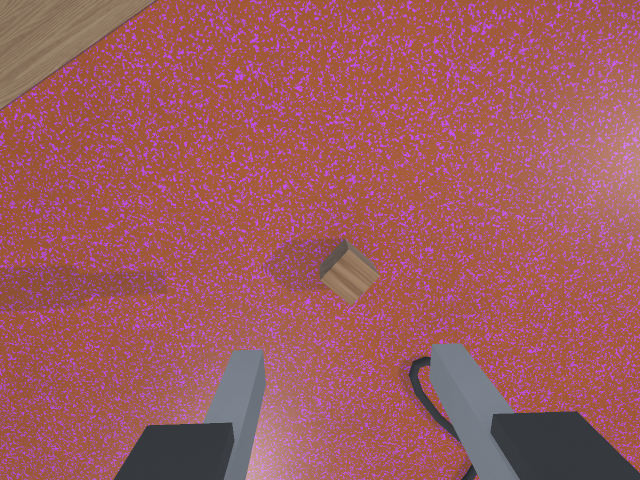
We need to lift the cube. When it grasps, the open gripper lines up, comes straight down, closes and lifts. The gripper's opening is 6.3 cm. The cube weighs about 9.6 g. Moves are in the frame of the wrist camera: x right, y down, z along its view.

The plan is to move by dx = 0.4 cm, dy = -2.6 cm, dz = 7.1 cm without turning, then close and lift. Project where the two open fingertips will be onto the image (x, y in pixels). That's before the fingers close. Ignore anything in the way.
(292, 276) and (395, 273)

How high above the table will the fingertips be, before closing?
2.0 cm

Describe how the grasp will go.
It's held firmly, and lifts cleanly.

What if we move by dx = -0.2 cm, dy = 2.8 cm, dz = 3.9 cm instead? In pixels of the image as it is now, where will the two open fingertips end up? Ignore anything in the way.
(274, 390) and (399, 386)

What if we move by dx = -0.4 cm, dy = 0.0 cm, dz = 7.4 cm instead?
(279, 317) and (381, 314)
